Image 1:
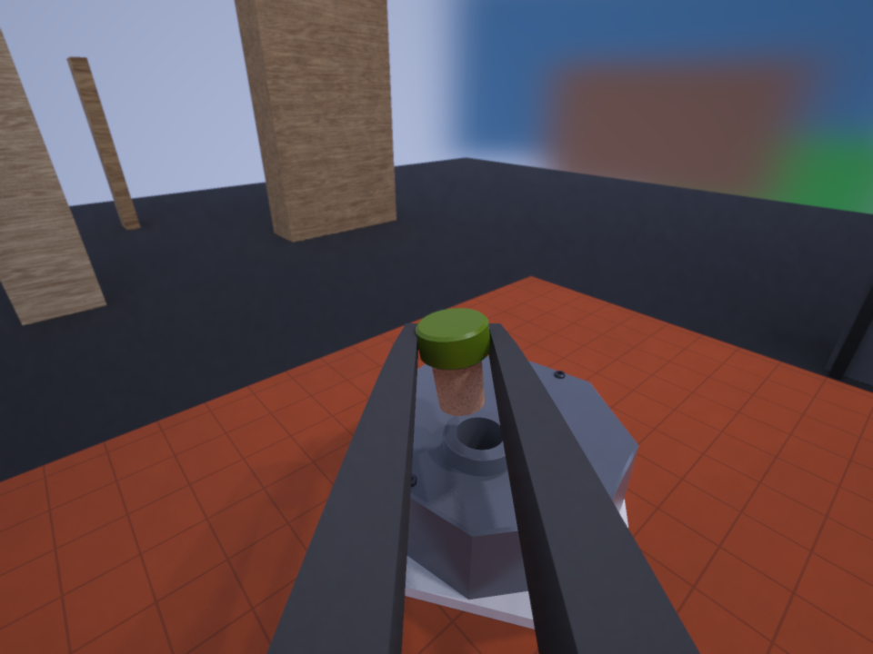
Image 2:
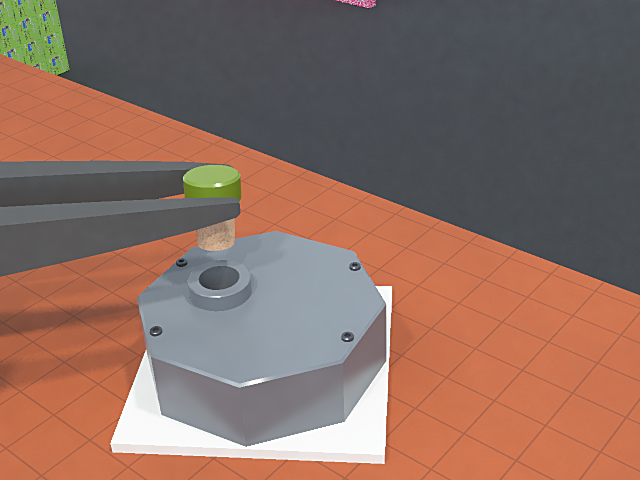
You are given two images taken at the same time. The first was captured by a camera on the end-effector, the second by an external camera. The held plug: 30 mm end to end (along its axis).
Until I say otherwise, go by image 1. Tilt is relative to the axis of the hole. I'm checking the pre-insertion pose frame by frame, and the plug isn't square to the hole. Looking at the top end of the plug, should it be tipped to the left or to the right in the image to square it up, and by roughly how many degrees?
To the right, about 8°

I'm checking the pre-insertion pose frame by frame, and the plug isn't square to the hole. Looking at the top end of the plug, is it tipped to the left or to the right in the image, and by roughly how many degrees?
To the left, about 8°

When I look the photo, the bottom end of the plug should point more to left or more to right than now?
left

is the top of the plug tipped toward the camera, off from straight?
no

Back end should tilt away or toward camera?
toward

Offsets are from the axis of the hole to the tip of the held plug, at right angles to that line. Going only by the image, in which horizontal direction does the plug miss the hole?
Leftward

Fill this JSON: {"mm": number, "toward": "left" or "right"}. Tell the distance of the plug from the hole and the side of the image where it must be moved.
{"mm": 6.7, "toward": "right"}
